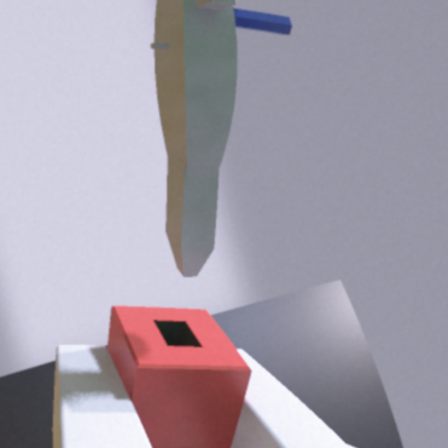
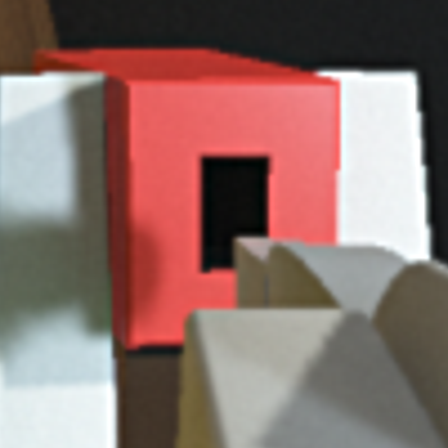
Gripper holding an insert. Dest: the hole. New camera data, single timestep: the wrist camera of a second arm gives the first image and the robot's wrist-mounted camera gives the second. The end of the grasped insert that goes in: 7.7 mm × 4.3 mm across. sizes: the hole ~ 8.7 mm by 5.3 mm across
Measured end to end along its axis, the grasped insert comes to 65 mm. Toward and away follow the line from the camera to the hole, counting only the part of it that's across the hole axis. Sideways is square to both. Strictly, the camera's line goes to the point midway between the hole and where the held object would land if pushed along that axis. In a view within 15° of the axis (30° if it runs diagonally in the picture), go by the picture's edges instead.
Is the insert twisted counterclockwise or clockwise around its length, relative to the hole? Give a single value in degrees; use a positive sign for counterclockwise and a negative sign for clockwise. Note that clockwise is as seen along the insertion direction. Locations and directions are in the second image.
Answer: -1
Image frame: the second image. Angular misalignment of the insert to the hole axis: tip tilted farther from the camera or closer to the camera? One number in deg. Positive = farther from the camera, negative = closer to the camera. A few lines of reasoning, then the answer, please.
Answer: Tip at (254, 283)
10 mm back along its center line: (282, 311)
If it were straight, that would be at (293, 309)
The difference has a component of 8.7 px closer to the camera
At about 14.91 px/mm, that's 8.7 / 14.91 = 0.6 mm
Its tail end leans asin(0.6 / 10) = 3° that way, so its tip points farther from the camera
Final answer: 3
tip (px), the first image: (186, 272)
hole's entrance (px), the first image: (177, 333)
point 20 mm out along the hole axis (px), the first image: (196, 196)
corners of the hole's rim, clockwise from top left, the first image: (152, 319), (185, 321), (203, 347), (167, 346)
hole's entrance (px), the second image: (234, 213)
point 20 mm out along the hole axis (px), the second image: (310, 254)
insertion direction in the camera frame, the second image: [-0.07, -0.32, 0.94]
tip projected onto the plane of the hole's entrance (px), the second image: (218, 260)
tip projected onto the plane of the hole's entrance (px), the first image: (175, 343)
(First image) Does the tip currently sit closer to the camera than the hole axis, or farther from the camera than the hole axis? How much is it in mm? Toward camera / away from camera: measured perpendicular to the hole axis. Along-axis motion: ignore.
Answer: closer, 3.7 mm
